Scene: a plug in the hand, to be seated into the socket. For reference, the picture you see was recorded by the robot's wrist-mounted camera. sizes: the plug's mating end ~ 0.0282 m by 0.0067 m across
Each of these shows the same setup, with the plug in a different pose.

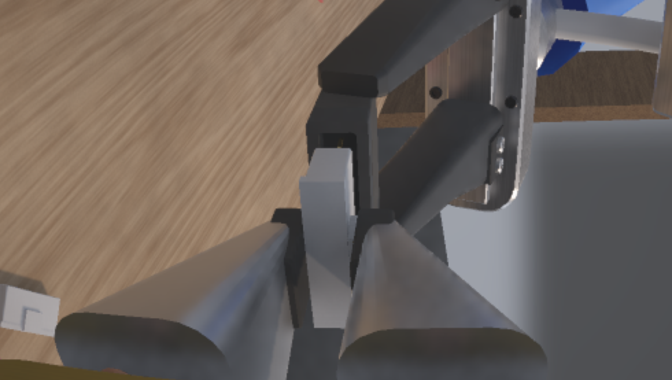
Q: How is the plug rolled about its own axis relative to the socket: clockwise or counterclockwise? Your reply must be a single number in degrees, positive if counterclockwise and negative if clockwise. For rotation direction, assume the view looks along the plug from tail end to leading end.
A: 0
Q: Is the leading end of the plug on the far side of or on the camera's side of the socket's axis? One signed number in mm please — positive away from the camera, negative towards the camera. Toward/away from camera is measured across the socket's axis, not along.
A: 0.2

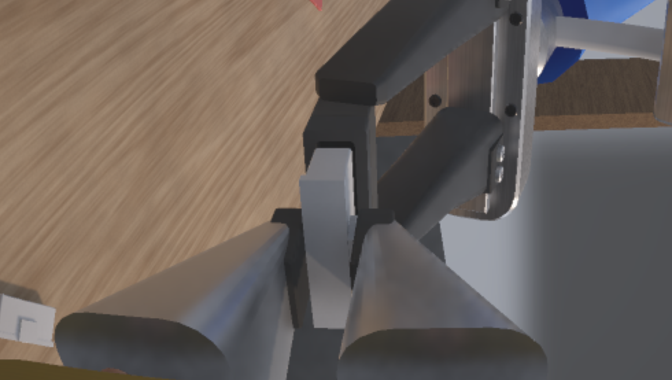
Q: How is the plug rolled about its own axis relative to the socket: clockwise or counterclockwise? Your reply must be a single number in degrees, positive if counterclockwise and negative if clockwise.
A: 0
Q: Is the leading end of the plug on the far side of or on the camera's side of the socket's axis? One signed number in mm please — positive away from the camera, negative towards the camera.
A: -0.2

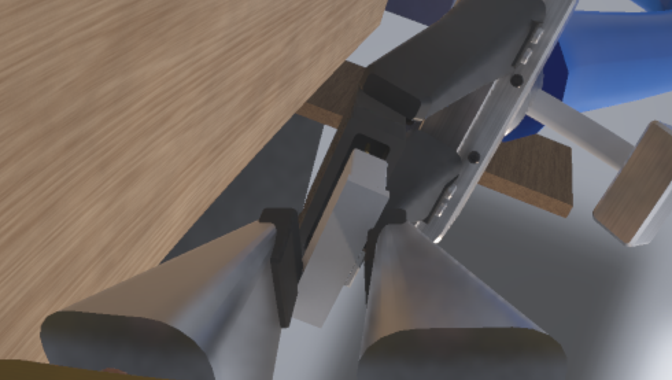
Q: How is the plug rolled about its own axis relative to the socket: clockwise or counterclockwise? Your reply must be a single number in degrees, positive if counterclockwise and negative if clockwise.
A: 0
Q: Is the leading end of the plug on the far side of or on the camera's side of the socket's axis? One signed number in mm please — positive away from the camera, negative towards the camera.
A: 0.0
